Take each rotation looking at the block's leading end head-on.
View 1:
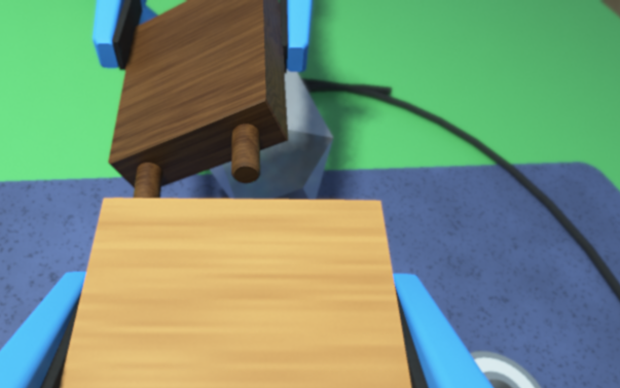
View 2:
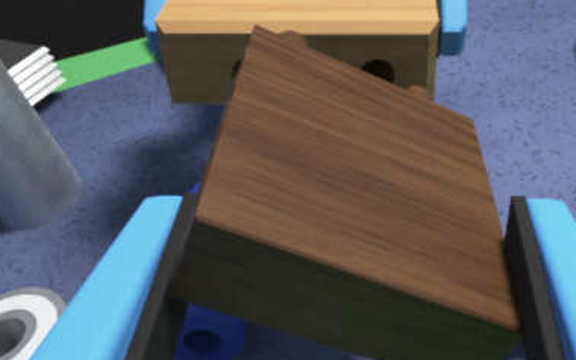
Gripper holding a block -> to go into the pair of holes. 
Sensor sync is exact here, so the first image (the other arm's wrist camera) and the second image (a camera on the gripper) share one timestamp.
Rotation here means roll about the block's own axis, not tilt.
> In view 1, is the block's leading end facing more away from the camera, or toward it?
toward

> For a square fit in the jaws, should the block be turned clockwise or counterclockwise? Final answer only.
clockwise

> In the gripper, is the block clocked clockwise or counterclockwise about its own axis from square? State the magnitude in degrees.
25.3° counterclockwise
